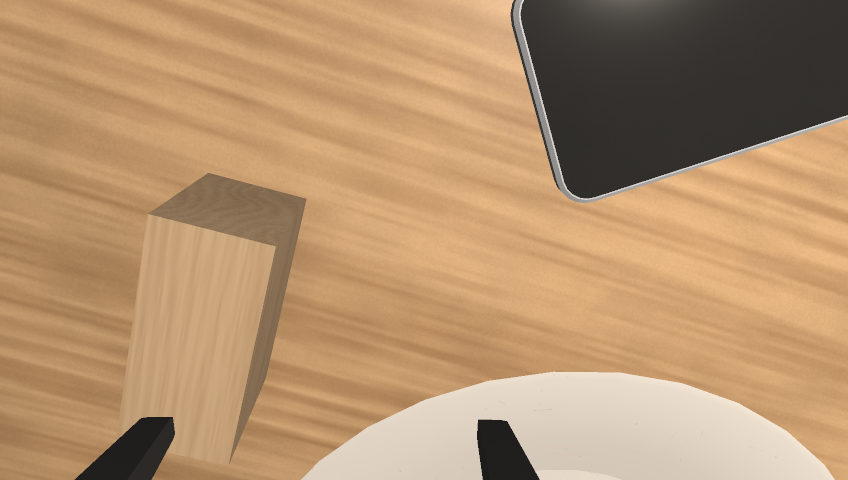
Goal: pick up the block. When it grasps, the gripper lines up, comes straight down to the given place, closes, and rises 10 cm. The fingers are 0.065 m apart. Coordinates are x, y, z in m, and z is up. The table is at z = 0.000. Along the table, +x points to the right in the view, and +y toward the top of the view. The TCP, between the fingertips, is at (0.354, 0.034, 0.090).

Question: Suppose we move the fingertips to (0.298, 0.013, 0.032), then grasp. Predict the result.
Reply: It's held firmly, and lifts cleanly.

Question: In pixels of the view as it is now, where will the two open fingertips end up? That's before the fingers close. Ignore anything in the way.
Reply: (72, 370) and (279, 373)
